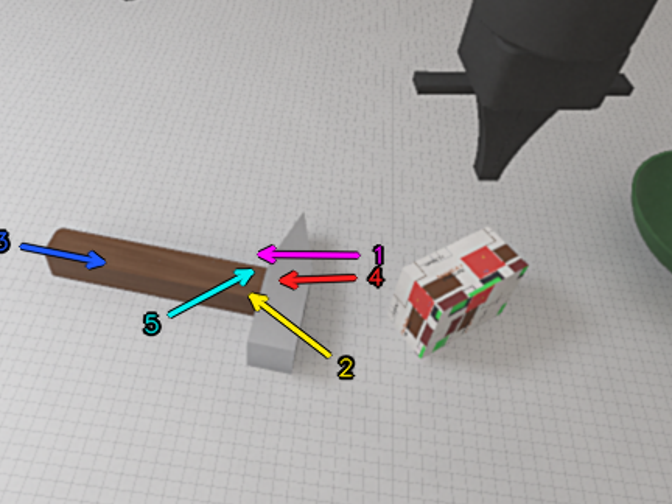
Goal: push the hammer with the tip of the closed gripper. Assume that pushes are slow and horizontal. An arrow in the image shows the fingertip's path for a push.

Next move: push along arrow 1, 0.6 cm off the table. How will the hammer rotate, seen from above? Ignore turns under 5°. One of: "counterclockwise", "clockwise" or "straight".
counterclockwise
